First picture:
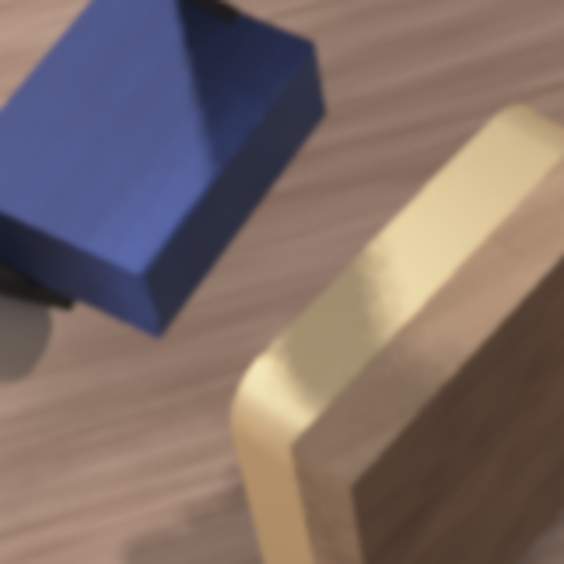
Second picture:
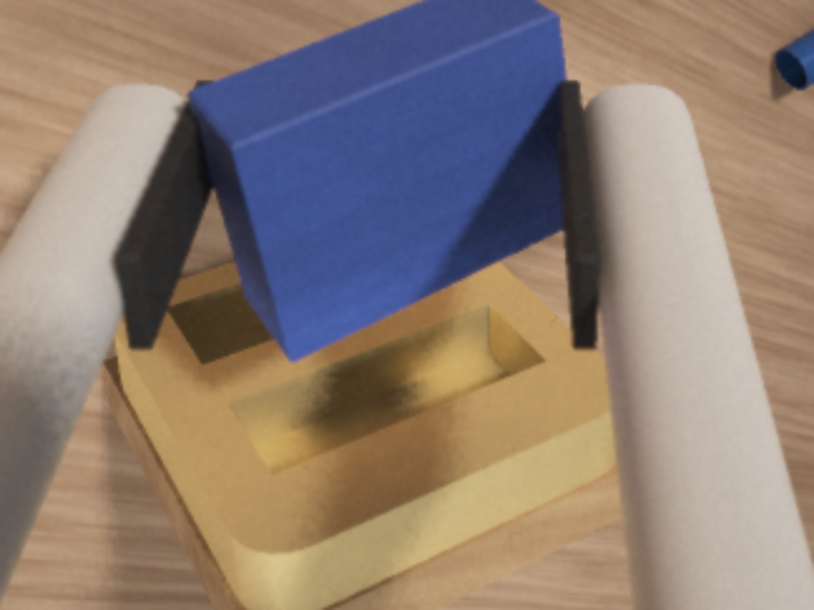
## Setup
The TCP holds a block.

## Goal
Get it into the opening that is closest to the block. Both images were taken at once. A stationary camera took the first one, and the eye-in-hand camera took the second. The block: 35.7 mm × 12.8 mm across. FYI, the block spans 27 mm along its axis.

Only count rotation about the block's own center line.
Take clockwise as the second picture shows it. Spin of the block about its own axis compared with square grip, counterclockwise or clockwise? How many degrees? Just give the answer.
Counterclockwise, 31°
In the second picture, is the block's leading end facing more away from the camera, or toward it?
Away
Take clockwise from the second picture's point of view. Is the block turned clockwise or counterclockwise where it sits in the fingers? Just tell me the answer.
Counterclockwise
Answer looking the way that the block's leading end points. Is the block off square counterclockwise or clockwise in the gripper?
Counterclockwise
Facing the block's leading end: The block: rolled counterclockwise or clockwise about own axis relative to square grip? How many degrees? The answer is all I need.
Clockwise, 31°
